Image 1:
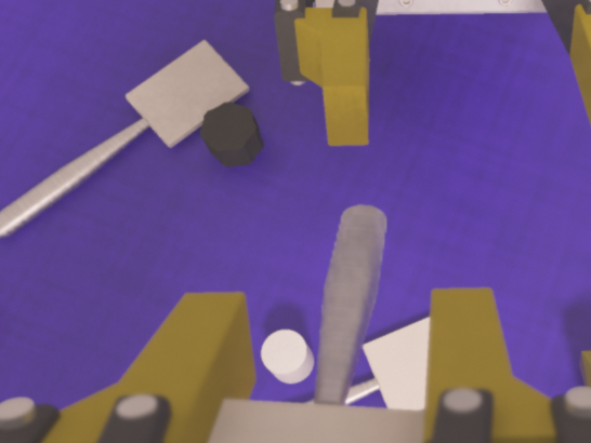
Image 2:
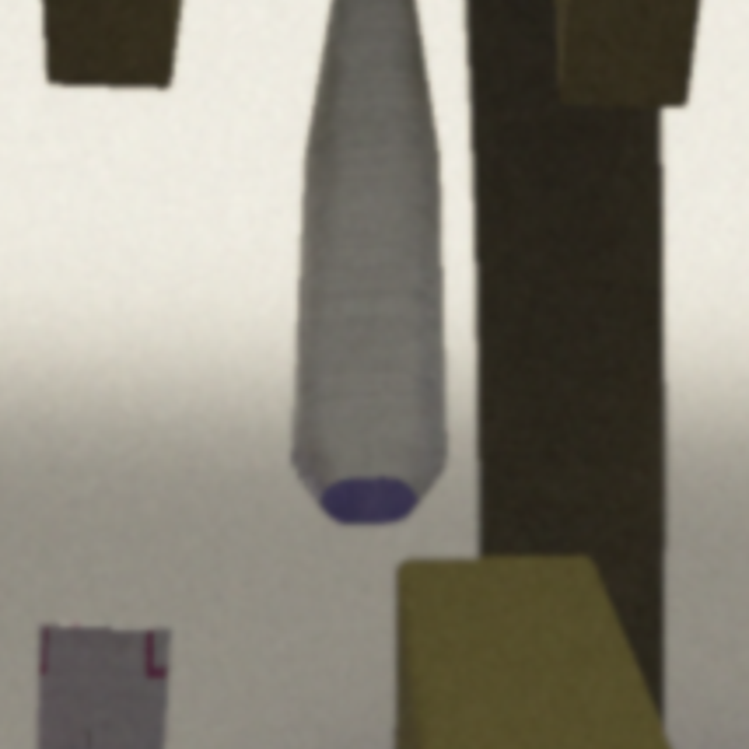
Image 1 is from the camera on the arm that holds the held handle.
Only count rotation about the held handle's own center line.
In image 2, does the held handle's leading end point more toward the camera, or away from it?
Toward
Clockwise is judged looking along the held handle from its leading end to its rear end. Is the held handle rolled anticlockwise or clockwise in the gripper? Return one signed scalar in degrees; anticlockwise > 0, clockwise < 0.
6.1
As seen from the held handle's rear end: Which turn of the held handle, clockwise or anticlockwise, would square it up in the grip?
Anticlockwise
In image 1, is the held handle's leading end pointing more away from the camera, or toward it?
Away
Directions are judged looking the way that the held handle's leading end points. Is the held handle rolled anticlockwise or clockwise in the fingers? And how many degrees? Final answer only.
Clockwise, 6.1 degrees
